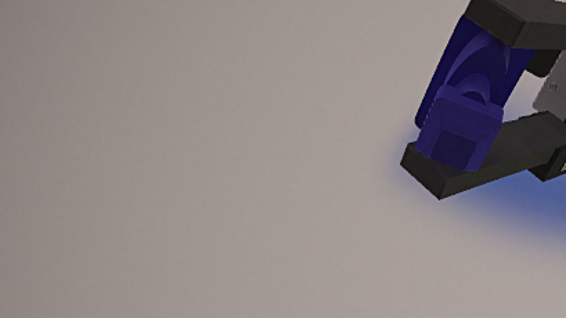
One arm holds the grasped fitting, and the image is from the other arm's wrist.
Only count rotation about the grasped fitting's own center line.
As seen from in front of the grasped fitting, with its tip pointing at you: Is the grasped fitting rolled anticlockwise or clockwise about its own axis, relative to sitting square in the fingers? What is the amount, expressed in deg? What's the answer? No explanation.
1° clockwise
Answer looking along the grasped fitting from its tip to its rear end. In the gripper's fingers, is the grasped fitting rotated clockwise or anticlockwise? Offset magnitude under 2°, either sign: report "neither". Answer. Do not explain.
neither
